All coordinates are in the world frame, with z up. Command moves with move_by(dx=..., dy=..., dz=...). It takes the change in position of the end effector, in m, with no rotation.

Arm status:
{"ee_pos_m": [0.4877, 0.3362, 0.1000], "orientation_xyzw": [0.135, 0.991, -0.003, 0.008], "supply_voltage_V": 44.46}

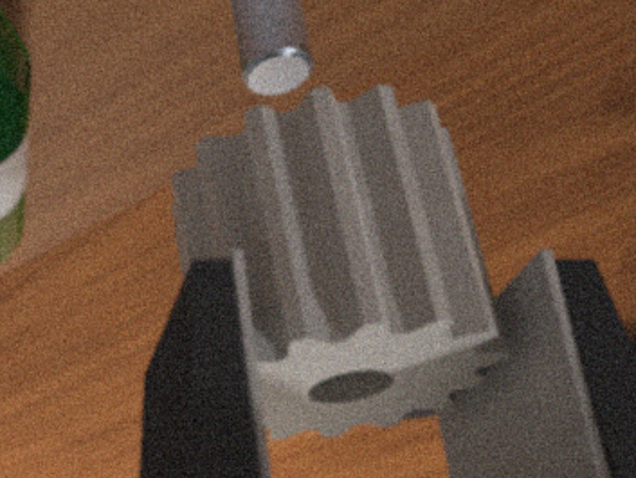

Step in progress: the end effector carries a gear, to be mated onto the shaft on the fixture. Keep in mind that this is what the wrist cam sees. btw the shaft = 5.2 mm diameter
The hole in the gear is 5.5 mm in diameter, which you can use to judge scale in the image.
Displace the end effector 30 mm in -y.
move_by(dx=0.0000, dy=-0.0300, dz=0.0000)
